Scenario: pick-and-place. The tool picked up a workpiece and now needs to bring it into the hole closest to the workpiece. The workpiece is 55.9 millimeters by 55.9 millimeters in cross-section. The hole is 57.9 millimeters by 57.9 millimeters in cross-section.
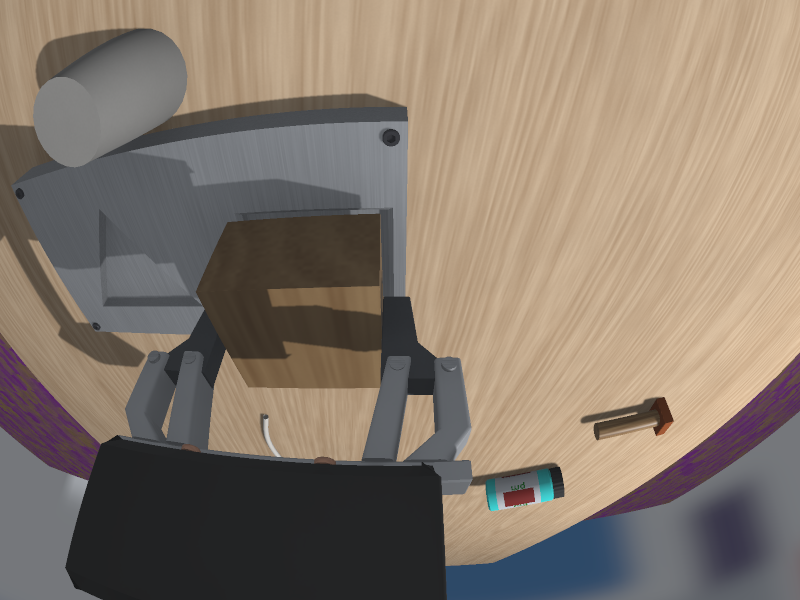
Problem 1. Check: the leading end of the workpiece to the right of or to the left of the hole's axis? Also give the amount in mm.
left, 3.2 mm
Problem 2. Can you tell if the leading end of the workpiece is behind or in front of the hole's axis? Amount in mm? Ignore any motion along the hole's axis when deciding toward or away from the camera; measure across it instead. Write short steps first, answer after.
Leading end at (312, 274), hole at (320, 272)
Gap along the axis ≈ 8.6 mm
Pushed straight in, it lands at (315, 261)
Its miss has a component of 9.7 px toward the viewer
Scale that way ≈ 1.81 px/mm
Offset = 9.7 / 1.81 = 5.4 mm
Answer: in front, 5.4 mm
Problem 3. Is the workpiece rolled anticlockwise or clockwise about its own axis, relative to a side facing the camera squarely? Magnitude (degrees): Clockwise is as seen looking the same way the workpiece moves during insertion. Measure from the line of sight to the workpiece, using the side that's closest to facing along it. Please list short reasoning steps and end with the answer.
Across its leading end, its midline runs from (246, 277) to (382, 272)
Square to the camera, that would run from (244, 262) to (380, 286)
So it's rolled about 16° anticlockwise
Answer: anticlockwise, 16°
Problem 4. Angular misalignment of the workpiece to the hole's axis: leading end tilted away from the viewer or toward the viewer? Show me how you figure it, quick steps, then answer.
Leading end at (312, 274)
30 mm back along its center line: (301, 334)
If it were straight, that would be at (298, 331)
The difference has a component of 2.0 px away from the viewer
At about 1.83 px/mm, that's 2.0 / 1.83 = 1.1 mm
Its rear end leans asin(1.1 / 30) = 2° that way, so its leading end points toward the viewer
Answer: toward
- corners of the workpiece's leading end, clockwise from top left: (227, 222), (380, 213), (384, 318), (263, 320)
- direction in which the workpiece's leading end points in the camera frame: [-0.03, -0.75, 0.66]
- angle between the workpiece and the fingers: 3°
